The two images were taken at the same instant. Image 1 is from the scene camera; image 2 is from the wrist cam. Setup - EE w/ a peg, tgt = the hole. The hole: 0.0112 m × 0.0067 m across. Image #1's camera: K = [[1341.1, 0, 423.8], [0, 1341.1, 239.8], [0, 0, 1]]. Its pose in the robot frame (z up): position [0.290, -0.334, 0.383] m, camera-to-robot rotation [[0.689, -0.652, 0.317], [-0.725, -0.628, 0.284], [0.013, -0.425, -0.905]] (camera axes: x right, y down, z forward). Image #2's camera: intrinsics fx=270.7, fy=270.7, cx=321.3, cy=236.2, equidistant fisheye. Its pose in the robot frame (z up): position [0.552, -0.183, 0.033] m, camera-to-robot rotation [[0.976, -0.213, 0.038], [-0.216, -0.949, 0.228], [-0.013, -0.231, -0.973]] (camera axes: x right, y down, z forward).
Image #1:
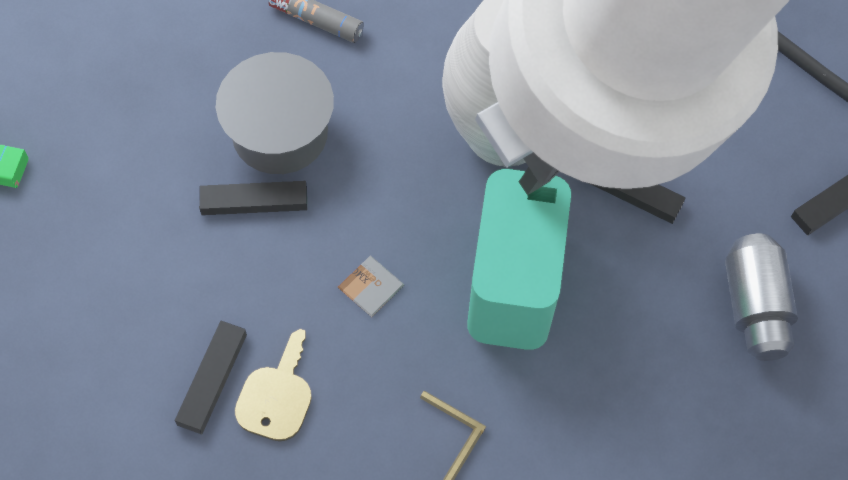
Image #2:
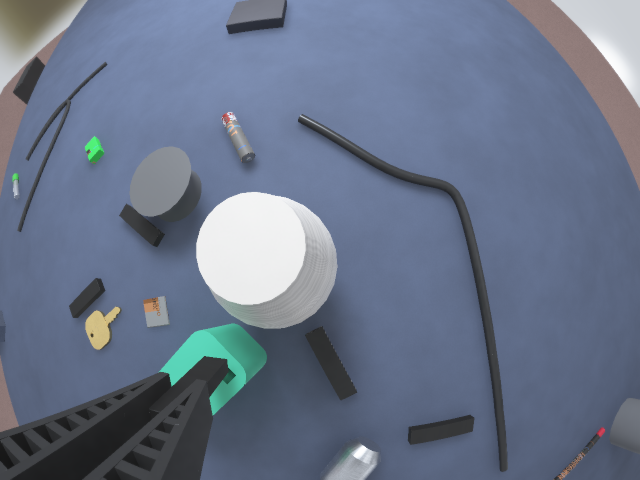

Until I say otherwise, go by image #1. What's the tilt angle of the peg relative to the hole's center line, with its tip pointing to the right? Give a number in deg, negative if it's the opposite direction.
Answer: -9

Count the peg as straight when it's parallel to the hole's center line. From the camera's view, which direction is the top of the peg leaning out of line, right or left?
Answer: Right

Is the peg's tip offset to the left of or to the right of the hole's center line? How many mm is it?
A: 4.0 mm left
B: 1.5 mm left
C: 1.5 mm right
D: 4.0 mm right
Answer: A

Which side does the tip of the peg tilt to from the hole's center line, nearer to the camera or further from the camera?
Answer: Further

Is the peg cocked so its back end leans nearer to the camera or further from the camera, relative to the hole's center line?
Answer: Nearer

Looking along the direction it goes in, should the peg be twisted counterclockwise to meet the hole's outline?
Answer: No.

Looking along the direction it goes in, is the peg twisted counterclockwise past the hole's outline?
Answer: Yes.

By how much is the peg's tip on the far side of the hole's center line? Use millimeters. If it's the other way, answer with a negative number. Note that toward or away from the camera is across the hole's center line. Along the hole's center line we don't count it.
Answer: +2.2

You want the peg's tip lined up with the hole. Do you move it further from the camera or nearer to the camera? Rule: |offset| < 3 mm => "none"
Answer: none

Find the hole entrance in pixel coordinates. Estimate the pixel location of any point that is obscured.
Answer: (542, 194)

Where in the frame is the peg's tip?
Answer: (534, 181)

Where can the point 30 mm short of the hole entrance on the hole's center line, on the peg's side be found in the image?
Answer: (549, 157)

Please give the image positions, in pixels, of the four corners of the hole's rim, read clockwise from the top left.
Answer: (528, 184), (557, 188), (555, 203), (527, 199)

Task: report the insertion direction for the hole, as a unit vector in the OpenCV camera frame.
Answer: [-0.01, 0.43, 0.90]

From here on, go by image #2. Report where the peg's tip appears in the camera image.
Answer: (216, 363)

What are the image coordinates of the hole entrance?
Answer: (223, 371)

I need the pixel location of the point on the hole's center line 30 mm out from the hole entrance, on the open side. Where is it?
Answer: (193, 390)

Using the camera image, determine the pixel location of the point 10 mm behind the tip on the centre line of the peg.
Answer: (207, 373)

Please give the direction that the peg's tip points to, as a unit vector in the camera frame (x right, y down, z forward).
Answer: [0.01, 0.01, 1.00]

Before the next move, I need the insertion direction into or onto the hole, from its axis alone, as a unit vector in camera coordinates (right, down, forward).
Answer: [0.01, 0.23, 0.97]

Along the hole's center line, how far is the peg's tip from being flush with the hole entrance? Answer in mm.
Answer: 4.5 mm

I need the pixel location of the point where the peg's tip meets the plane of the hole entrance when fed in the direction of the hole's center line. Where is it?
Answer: (220, 361)

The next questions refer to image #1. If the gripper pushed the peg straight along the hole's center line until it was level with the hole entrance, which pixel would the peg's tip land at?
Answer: (533, 187)

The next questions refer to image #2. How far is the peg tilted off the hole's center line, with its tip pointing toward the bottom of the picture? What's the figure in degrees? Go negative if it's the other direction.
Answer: -13

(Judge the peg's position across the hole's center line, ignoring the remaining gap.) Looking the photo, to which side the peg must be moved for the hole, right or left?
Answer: Right
